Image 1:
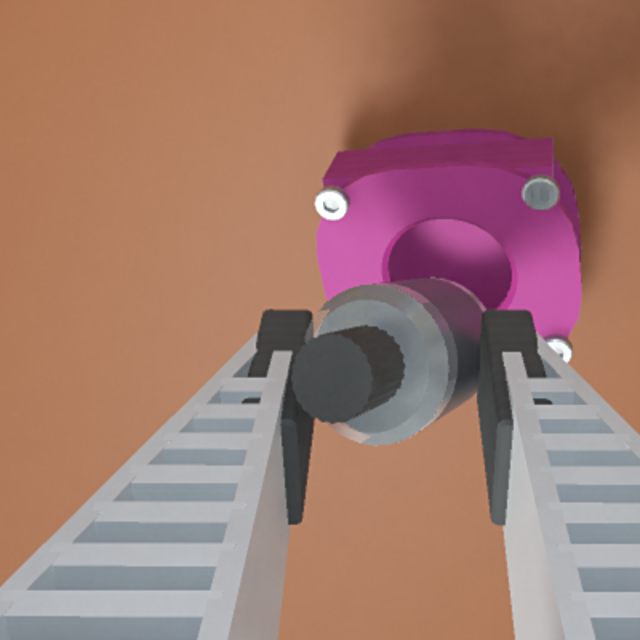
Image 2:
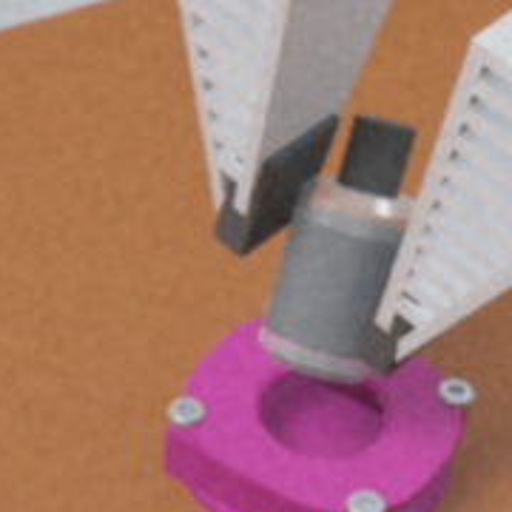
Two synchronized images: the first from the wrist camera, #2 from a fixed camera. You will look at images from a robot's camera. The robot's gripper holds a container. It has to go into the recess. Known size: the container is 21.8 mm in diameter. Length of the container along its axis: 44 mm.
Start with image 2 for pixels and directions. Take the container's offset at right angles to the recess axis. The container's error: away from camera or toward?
Toward the camera.
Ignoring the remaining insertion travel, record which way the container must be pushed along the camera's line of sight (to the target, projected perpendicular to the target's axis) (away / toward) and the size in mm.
Away, 3.3 mm
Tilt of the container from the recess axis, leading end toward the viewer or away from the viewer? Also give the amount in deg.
Toward, 32°
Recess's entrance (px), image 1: (448, 276)
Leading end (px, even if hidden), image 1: (436, 341)
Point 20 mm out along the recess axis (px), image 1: (432, 344)
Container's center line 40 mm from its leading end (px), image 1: (344, 373)
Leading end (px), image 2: (316, 365)
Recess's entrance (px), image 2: (322, 408)
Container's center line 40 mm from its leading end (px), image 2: (379, 145)
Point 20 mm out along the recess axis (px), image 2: (334, 330)
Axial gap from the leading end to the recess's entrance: 14.1 mm
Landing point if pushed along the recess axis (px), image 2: (307, 419)
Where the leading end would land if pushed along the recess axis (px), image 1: (447, 293)
